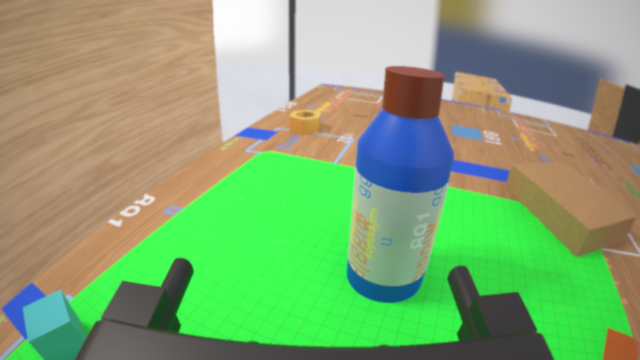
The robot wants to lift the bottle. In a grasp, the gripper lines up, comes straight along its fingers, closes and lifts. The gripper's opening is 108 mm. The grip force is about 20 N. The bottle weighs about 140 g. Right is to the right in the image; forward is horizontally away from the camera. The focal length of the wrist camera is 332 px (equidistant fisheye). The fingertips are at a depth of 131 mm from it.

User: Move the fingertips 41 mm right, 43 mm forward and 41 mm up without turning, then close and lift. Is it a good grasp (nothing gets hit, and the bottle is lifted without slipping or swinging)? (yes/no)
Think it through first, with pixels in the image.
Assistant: Open fingertips: (294, 138) and (510, 148)
Their height above the table: 95 mm
Way in: clear.
The fingers overlap it by 13 mm from their tips.
They meet a corner or a slope.
That's too steep for friction to hold.
Answer: no
